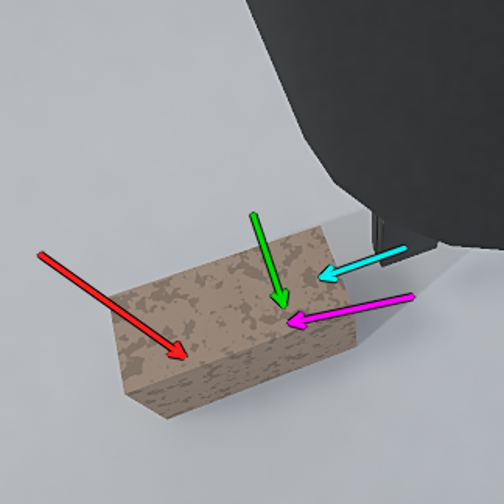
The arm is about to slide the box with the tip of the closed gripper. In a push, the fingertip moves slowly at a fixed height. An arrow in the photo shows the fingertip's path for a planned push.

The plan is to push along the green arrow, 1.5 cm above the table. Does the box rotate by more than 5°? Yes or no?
Yes
